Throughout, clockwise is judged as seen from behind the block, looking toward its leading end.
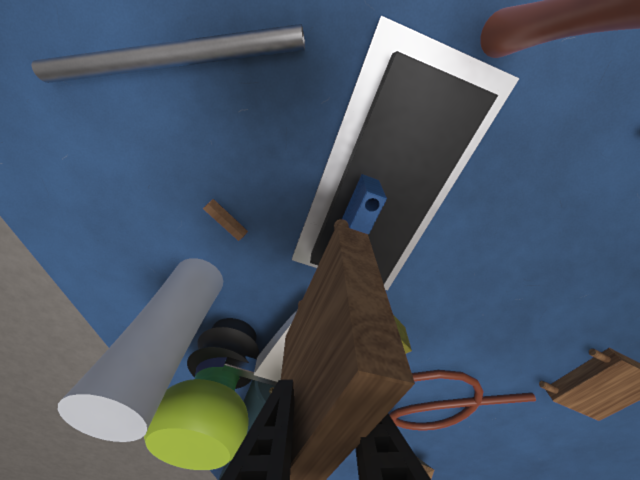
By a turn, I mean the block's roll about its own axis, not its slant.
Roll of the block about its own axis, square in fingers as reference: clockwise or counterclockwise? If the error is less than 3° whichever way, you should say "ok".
Clockwise
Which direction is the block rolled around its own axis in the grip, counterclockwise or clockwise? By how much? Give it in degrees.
22° clockwise
